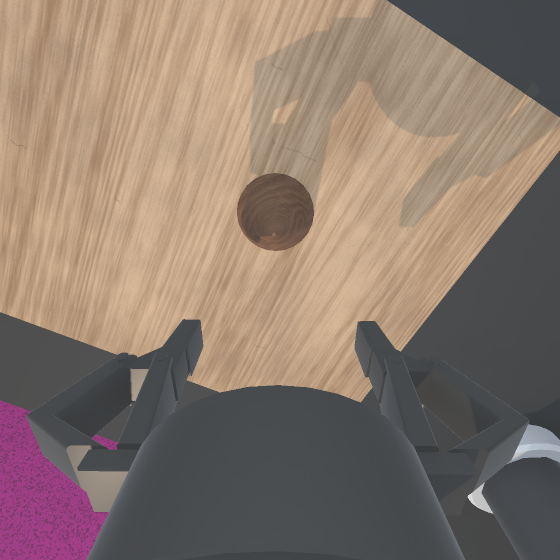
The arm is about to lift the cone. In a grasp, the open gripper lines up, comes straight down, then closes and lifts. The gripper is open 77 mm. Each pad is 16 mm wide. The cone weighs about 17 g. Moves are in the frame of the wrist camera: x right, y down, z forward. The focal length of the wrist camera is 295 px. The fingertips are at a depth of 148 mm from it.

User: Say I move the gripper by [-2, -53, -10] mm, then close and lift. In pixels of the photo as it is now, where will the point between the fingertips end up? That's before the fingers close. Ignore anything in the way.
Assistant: [274, 225]

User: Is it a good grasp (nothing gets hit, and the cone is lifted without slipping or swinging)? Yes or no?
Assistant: Yes

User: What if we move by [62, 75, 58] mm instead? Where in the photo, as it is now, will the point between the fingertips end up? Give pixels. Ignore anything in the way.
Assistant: [368, 426]

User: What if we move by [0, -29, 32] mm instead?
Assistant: [279, 277]

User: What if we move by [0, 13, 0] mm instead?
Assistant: [279, 359]
